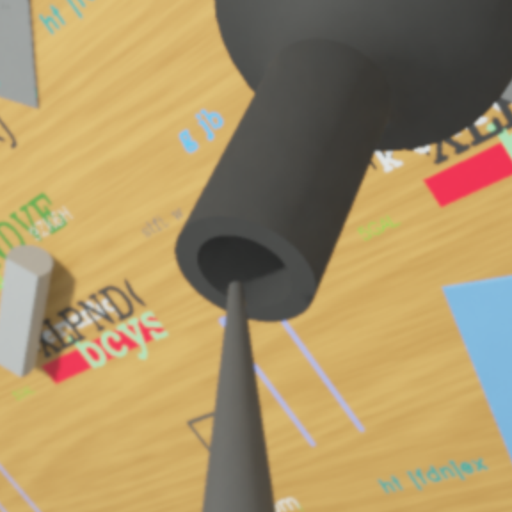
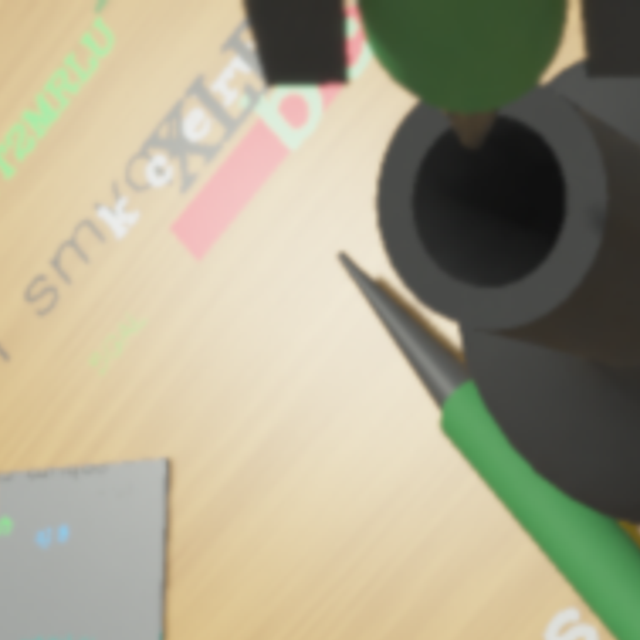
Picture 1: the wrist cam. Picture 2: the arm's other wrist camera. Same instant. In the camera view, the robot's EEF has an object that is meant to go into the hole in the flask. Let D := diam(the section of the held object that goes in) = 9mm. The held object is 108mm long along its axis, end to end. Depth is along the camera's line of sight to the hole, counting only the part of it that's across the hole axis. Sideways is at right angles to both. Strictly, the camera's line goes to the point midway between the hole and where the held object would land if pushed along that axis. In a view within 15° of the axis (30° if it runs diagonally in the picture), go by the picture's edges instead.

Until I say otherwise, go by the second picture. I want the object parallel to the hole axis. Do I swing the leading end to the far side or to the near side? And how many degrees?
18° to the near side
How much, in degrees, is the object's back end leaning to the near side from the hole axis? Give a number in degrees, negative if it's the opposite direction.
18
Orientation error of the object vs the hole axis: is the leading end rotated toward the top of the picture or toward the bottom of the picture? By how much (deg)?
9° down
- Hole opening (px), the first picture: (244, 271)
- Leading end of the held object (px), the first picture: (236, 286)
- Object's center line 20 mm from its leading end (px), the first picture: (237, 417)
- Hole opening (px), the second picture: (489, 201)
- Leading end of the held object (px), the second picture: (472, 136)
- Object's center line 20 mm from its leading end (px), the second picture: (468, 75)
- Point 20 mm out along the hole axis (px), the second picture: (388, 158)
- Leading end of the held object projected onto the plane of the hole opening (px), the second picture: (499, 150)
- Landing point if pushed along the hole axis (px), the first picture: (251, 254)
